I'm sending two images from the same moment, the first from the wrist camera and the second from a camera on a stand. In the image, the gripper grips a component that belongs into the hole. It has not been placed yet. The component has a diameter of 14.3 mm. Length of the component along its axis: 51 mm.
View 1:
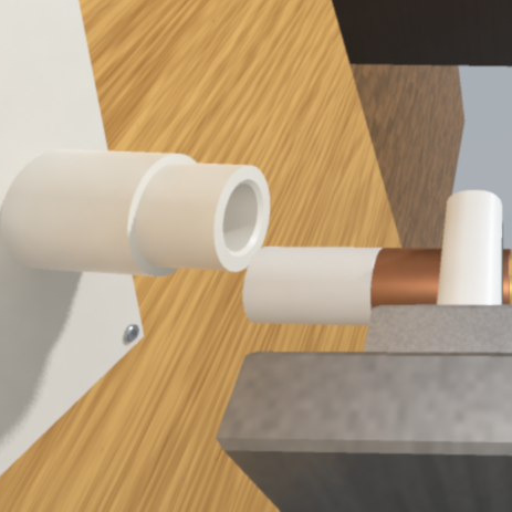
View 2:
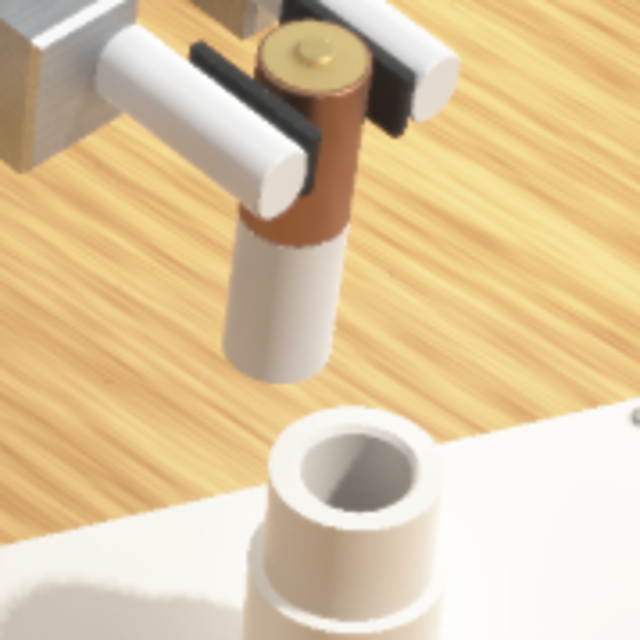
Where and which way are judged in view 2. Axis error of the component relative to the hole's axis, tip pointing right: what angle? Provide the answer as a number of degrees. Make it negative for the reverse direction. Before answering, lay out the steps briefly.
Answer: Tip at (275, 348)
50 mm back along its center line: (314, 55)
If it were straight, that would be at (297, 49)
The difference has a component of 17.9 px right
At about 8.18 px/mm, that's 17.9 / 8.18 = 2.2 mm
Its rear end leans asin(2.2 / 50) = 3° that way, so its tip points left
=> -3
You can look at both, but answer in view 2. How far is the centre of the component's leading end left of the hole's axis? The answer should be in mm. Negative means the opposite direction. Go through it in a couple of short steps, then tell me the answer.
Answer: Tip at (275, 348), hole at (356, 467)
Gap along the axis ≈ 10.4 mm
Pushed straight in, it lands at (271, 405)
Its miss has a component of 90.6 px left
Scale that way ≈ 7.61 px/mm
Offset = 90.6 / 7.61 = 11.9 mm
=> +11.9
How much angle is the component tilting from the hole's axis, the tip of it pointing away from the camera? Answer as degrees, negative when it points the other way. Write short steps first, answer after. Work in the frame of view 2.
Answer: If it were straight, the component would be seen about 47° from end-on
It's seen about 46° from end-on
Its rear end leans 47 - 46 = 1° toward the camera, so its tip points away from the camera
=> +1
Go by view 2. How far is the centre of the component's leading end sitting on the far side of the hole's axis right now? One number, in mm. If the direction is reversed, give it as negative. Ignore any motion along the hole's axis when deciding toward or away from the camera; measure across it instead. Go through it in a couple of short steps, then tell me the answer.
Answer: View 2: tip at (275, 348), hole at (356, 467)
View 1: tip at (259, 284), hole at (244, 217)
Let g be the gap along the axis, d the offset away from view 2's camera, and s the offset to the right in view 2
s ≈ -11.9 mm
In view 2 it looks 14.7 mm out along the axis: 0.72 g + 0.7 d + 0.01 s = 14.7
In view 1 it looks 4.5 mm out along the axis: 0.88 g - 0.48 d - 0.04 s = 4.5
Solving: g = 10.3 mm, d = 10.5 mm
=> +10.5
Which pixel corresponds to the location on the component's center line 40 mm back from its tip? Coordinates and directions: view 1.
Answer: (460, 287)
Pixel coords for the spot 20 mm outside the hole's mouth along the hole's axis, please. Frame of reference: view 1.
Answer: (331, 221)
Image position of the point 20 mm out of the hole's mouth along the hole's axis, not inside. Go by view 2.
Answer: (367, 356)
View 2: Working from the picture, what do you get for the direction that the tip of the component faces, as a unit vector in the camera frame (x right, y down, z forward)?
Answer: [-0.06, 0.65, 0.76]
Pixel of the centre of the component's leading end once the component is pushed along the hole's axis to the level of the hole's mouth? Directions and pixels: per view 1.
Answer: (210, 280)
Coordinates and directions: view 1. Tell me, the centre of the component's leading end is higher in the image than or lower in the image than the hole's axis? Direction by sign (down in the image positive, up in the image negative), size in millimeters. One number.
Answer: +13.2
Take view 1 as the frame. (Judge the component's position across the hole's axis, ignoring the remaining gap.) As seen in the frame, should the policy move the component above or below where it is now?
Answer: Above
